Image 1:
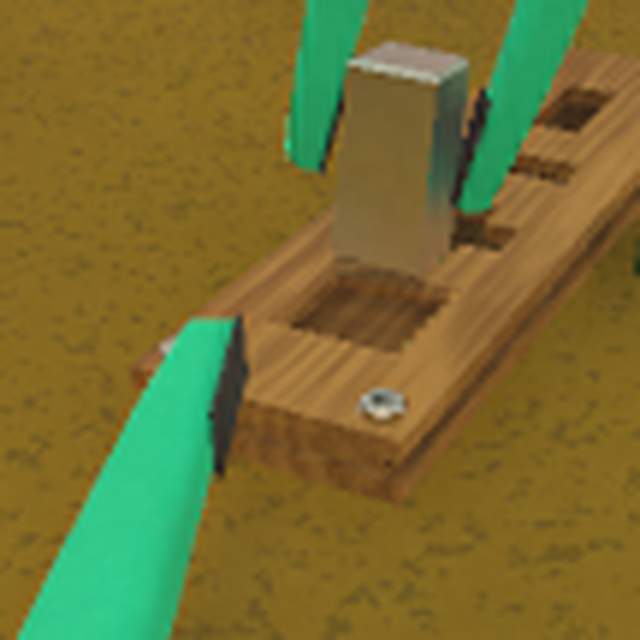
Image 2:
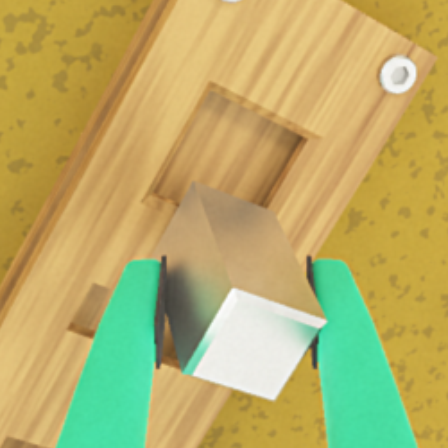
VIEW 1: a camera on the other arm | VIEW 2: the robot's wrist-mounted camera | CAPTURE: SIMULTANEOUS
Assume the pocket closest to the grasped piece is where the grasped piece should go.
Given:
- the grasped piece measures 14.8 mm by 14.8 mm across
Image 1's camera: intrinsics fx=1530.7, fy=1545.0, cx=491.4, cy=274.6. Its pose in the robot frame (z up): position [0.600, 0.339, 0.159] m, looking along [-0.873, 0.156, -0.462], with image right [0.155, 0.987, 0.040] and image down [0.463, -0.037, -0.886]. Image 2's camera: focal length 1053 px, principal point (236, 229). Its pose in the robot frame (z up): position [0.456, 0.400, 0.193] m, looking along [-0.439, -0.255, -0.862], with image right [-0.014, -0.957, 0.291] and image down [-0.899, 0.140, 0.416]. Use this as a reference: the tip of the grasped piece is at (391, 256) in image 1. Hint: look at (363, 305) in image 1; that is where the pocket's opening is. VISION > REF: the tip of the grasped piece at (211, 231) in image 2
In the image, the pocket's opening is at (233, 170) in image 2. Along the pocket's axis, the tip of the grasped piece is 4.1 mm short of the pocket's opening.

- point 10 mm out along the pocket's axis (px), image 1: (363, 247)
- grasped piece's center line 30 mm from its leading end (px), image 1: (409, 73)
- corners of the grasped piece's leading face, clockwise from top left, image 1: (338, 259), (370, 235), (442, 252), (413, 278)
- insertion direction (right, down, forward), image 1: [-0.04, 0.89, 0.46]
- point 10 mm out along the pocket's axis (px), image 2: (252, 194)
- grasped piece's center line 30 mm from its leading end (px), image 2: (252, 340)
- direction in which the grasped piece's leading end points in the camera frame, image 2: [-0.20, -0.50, 0.84]
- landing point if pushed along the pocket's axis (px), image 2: (204, 220)
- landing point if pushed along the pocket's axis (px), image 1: (390, 279)
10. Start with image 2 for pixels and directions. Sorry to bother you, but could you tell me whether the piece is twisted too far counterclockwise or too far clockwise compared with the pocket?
Counterclockwise
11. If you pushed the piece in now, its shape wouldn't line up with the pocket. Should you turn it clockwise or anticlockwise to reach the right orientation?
Turn it clockwise.
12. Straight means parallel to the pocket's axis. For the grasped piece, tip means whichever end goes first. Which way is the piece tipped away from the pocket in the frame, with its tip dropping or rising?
rising
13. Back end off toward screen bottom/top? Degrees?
Toward screen bottom, 5°
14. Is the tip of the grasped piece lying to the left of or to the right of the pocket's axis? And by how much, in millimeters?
left, 5 mm
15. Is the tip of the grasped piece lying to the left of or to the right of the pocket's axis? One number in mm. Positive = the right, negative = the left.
-5
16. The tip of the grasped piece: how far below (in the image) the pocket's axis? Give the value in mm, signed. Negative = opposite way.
8
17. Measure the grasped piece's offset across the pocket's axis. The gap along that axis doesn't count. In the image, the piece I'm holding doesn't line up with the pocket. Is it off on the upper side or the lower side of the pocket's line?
lower
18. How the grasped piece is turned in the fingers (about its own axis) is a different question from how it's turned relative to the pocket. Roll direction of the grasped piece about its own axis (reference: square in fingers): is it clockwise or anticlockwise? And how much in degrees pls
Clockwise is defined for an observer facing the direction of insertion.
clockwise, 29 degrees
